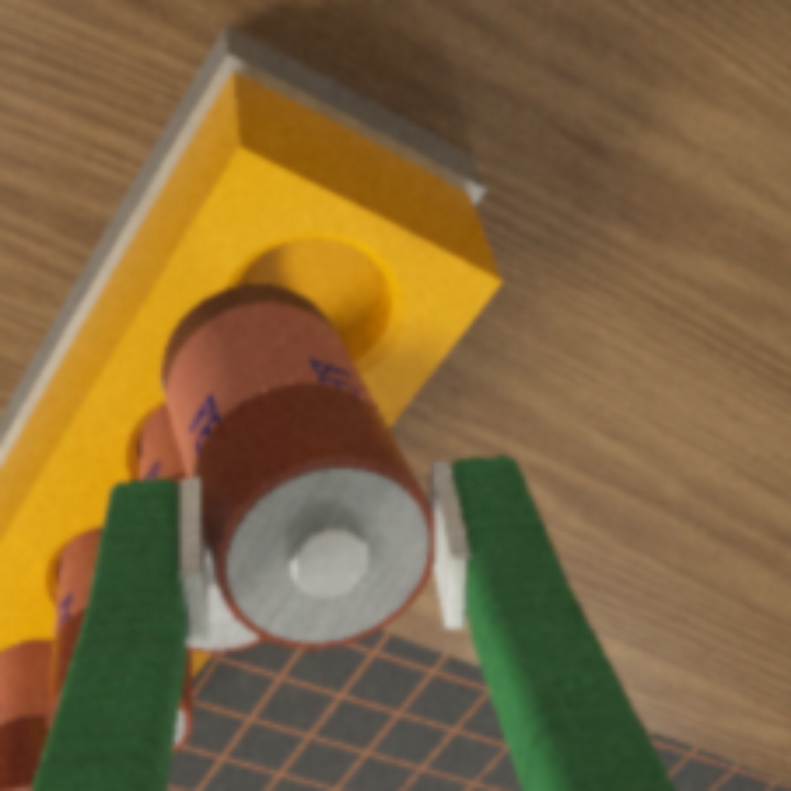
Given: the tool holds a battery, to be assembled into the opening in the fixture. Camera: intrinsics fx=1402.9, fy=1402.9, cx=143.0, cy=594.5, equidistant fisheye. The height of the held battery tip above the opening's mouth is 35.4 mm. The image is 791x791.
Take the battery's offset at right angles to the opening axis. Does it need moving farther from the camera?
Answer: Yes.
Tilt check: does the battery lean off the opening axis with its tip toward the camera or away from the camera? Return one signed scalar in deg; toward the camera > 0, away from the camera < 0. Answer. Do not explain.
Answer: -7
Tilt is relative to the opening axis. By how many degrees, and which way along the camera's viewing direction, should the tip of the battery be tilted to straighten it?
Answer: 7° toward the camera
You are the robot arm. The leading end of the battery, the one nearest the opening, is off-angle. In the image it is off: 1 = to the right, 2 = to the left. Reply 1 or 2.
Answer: 2
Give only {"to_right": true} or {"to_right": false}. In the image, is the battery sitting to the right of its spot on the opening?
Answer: {"to_right": false}
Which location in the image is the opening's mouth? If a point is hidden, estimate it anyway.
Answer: [312, 313]
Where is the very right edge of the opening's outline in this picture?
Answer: [393, 306]
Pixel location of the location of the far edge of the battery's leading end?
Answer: [262, 443]
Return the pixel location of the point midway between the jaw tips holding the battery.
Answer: [316, 504]
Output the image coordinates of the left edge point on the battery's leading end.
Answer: [161, 381]
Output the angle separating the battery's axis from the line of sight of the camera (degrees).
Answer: 28°
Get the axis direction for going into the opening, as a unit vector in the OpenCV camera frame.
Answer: [0.02, -0.69, 0.72]
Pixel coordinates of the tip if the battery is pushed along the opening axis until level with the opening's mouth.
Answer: [242, 244]
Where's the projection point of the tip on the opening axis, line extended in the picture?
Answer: [330, 440]
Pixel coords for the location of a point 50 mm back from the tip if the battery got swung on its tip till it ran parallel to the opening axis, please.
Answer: [267, 611]
